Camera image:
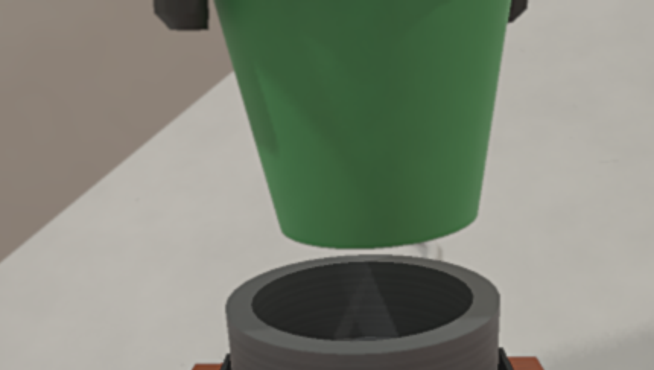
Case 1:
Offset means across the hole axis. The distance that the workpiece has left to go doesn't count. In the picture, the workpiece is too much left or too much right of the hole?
Too much right
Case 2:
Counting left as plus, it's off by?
-3 mm
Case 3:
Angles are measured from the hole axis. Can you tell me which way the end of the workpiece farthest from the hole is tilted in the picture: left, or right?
Left
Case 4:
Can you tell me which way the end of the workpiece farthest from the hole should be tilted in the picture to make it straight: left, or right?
Right
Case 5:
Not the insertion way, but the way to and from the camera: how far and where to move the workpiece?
3 mm closer to the camera
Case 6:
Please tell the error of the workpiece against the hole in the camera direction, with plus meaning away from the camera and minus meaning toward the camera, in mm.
+3 mm
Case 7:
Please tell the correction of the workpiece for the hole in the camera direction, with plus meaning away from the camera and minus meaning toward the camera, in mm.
-3 mm
